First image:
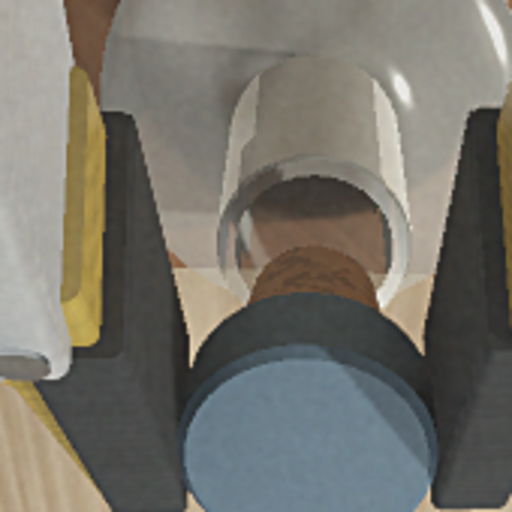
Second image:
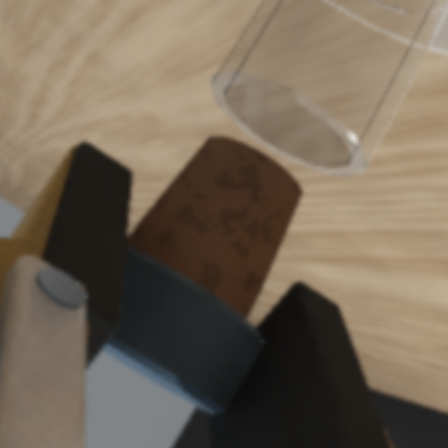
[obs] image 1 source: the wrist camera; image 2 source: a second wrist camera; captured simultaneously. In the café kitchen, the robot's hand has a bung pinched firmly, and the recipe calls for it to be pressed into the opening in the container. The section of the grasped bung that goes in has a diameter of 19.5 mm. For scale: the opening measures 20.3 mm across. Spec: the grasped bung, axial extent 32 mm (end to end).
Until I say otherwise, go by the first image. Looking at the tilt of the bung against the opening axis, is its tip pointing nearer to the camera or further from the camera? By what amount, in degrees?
further, 2 degrees
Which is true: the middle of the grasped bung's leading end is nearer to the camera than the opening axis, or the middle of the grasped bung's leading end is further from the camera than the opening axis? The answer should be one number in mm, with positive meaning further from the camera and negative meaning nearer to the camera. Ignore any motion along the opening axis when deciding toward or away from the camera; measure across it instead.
4
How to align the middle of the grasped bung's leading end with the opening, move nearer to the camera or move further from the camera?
nearer
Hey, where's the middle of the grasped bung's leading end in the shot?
(314, 304)
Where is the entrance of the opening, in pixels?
(314, 251)
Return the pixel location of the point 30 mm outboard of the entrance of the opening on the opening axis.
(314, 391)
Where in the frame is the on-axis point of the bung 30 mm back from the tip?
(307, 449)
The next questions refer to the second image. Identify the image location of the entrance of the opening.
(286, 127)
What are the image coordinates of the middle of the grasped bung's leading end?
(253, 168)
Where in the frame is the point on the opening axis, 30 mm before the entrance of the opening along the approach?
(177, 313)
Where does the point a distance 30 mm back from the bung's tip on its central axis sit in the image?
(142, 350)
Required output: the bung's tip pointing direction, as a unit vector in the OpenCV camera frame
[0.52, -0.83, 0.22]
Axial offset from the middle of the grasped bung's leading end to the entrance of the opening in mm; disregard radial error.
7 mm
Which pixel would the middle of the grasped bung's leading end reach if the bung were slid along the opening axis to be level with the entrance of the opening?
(275, 131)
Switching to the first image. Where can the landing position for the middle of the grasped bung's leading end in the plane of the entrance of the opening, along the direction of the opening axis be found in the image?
(314, 277)
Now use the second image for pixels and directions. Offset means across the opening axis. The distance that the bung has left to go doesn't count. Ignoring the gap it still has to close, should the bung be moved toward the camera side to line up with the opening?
Yes
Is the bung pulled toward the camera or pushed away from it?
pushed
